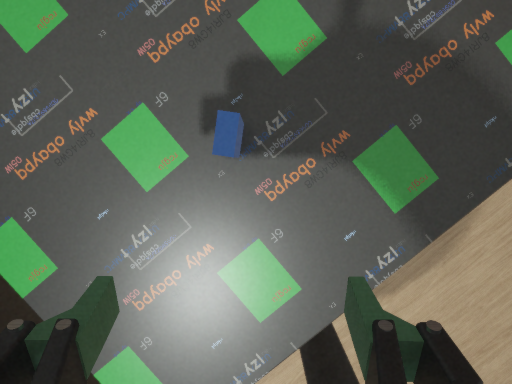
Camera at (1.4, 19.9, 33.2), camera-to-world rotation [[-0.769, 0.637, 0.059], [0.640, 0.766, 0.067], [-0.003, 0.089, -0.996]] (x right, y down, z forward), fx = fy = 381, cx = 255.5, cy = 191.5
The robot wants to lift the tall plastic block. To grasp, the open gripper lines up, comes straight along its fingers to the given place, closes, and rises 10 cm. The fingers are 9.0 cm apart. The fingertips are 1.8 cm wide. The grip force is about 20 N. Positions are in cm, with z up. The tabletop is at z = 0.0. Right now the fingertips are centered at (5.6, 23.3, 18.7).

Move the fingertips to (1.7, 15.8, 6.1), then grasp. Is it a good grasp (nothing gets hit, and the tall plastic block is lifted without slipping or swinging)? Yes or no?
Yes

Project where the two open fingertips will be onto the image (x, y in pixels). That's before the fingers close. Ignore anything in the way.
(152, 116) and (280, 116)
